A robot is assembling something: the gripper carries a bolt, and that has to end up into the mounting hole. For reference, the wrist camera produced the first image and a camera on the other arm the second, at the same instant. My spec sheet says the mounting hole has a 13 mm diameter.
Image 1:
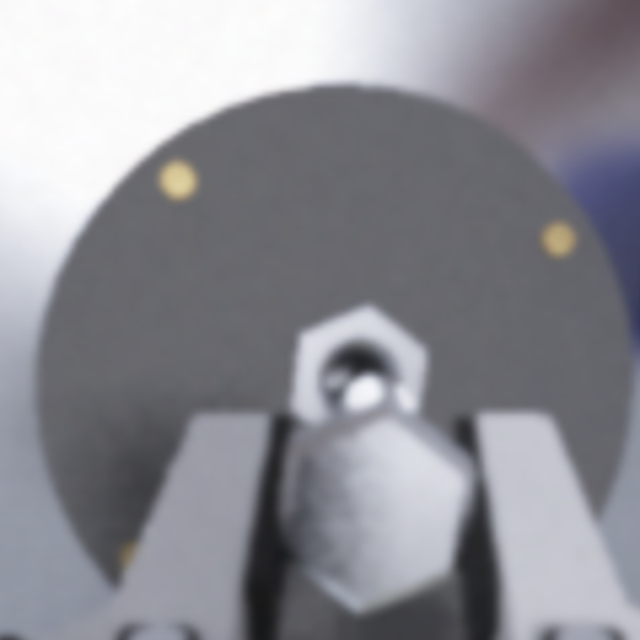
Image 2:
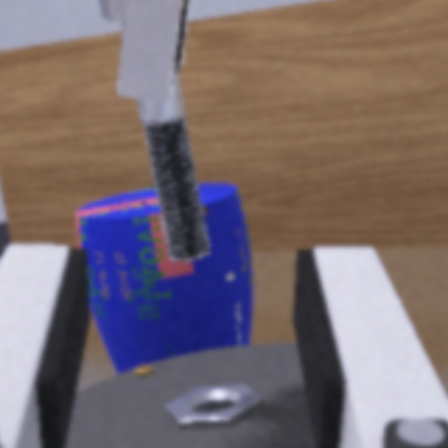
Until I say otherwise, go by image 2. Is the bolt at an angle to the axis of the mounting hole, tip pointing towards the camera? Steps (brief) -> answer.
If it were straight, the bolt would be seen about 78° from end-on
It's seen about 68° from end-on
Its back end leans 78 - 68 = 10° towards the camera, so its tip points away from the camera
Answer: No

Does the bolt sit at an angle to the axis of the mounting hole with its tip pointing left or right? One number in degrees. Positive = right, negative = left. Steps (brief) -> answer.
Tip at (189, 253)
30 mm back along its center line: (169, 149)
If it were straight, that would be at (172, 144)
The difference has a component of 3.2 px left
At about 3.78 px/mm, that's 3.2 / 3.78 = 0.8 mm
Its back end leans asin(0.8 / 30) = 2° that way, so its tip points right
Answer: 2

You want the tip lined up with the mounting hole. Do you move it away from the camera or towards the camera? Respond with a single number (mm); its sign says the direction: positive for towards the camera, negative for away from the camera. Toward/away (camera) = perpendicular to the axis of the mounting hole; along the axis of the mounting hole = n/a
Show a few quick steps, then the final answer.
Tip at (189, 253), mounting hole at (213, 401)
Gap along the axis ≈ 45.8 mm
Pushed straight in, it lands at (213, 407)
Its miss has a component of 6.1 px towards the camera
Scale that way ≈ 1.25 px/mm
Offset = 6.1 / 1.25 = 4.9 mm
Answer: -4.9

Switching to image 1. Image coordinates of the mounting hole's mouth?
(359, 380)

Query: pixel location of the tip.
(374, 414)

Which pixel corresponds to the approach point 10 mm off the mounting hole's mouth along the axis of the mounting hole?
(368, 386)

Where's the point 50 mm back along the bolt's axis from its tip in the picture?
(375, 469)

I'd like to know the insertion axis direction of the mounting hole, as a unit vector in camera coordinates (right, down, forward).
[-0.20, -0.19, 0.96]

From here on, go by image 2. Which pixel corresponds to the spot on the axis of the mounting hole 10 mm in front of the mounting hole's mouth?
(208, 369)

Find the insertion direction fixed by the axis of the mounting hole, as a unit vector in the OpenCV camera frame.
[0.14, 0.95, 0.27]

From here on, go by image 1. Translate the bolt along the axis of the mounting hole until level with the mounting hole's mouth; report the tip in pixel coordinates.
(335, 383)
